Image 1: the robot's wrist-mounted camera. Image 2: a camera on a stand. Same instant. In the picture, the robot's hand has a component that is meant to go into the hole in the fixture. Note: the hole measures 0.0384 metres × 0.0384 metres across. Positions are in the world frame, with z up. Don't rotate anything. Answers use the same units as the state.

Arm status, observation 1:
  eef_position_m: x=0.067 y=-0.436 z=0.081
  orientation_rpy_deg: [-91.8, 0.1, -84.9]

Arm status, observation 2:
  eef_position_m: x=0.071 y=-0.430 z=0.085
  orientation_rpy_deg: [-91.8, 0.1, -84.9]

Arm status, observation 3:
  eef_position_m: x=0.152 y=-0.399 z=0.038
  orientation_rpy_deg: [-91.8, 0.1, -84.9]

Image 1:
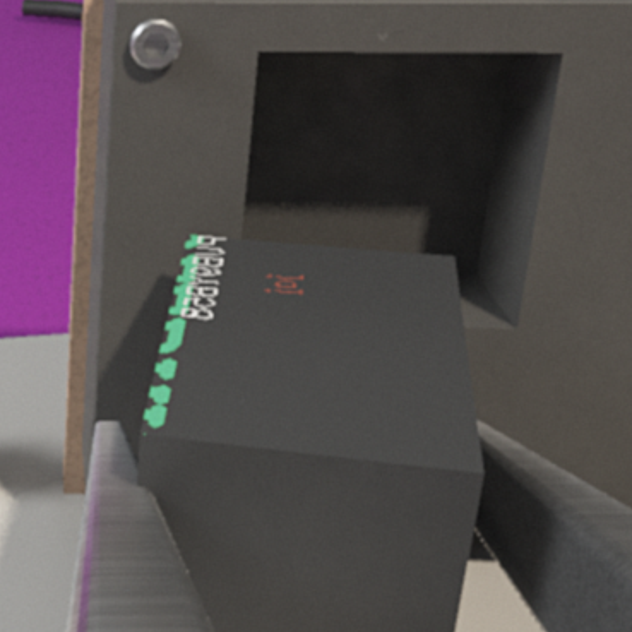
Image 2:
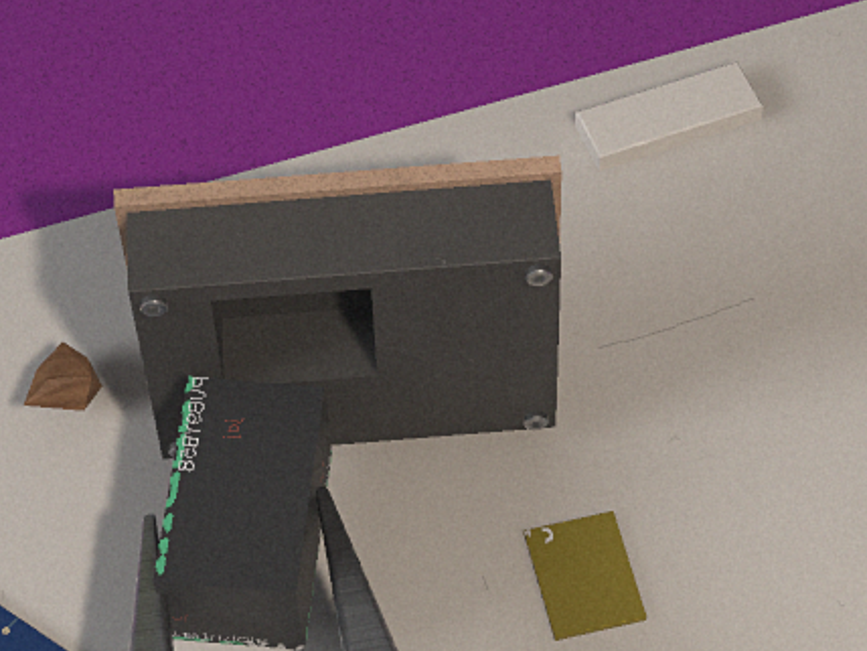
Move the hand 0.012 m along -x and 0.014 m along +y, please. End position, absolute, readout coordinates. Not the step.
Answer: x=0.140 y=-0.385 z=0.038
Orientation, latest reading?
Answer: [-91.8, 0.1, -84.9]
